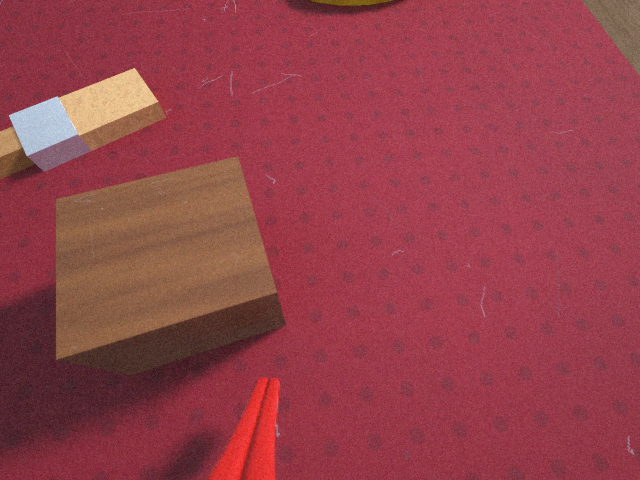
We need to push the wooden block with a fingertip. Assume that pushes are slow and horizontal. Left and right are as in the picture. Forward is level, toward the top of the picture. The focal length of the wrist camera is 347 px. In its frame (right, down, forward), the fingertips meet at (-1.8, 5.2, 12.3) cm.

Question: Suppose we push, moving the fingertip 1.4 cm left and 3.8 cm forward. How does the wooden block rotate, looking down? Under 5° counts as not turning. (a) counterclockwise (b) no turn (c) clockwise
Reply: a

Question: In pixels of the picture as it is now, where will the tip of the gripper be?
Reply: (238, 284)
